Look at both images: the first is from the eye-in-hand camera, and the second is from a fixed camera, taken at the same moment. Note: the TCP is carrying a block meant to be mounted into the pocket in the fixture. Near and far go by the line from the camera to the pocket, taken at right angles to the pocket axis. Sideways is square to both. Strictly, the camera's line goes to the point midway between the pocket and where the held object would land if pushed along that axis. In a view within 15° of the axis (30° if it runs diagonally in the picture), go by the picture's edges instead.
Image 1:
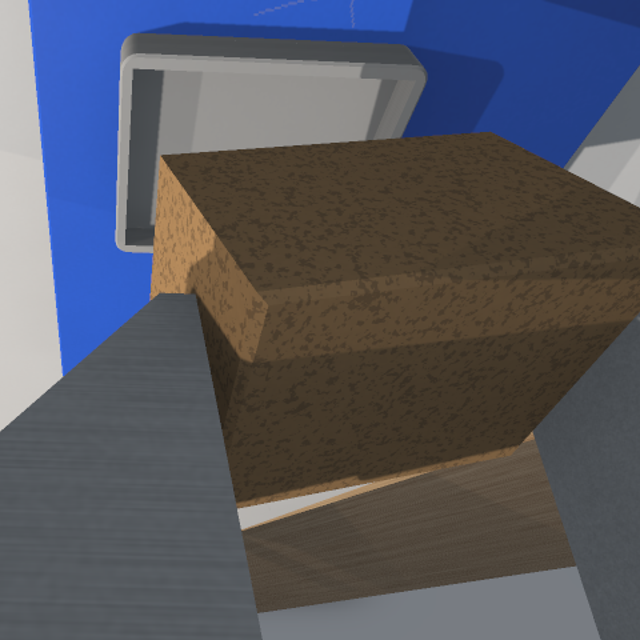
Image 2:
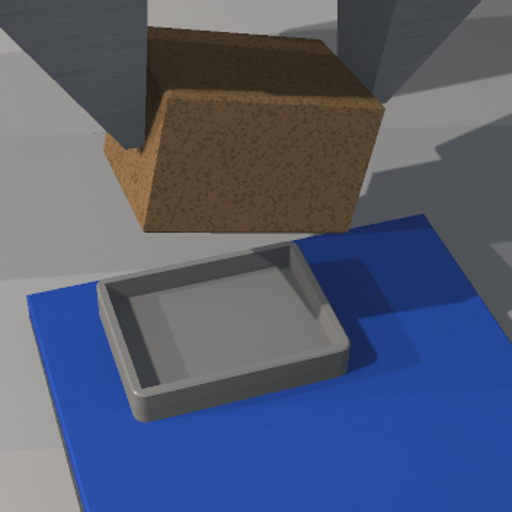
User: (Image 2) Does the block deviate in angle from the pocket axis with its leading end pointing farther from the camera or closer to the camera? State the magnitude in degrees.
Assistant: closer, 11 degrees
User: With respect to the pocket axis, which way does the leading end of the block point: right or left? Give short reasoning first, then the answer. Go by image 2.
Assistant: Leading end at (223, 194)
20 mm back along its center line: (243, 103)
If it were straight, that would be at (224, 112)
The difference has a component of 19.5 px right
At about 5.24 px/mm, that's 19.5 / 5.24 = 3.7 mm
Its rear end leans asin(3.7 / 20) = 11° that way, so its leading end points left
So: left
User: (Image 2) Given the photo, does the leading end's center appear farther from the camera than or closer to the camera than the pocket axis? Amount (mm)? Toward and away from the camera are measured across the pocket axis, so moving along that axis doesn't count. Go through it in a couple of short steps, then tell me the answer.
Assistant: Image 2: leading end at (223, 194), pocket at (220, 312)
Image 1: leading end at (297, 257), pocket at (250, 174)
Let g be the gap along the axis, d the offset away from image 2's camera, and s the offset to the right in image 2
s ≈ 0.2 mm
In image 2 it looks 23.9 mm out along the axis: 0.7 g + 0.71 d = 23.9
In image 1 it looks 12.5 mm out along the axis: 0.53 g - 0.62 d + 0.58 s = 12.5
Solving: g = 29.1 mm, d = 4.9 mm
So: farther, 4.9 mm
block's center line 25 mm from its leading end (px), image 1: (402, 378)
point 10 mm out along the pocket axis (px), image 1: (258, 206)
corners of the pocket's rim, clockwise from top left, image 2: (104, 283), (290, 245), (342, 342), (141, 389)
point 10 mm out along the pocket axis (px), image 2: (221, 279)
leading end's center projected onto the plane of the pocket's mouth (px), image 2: (221, 297)
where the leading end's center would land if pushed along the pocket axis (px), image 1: (266, 150)
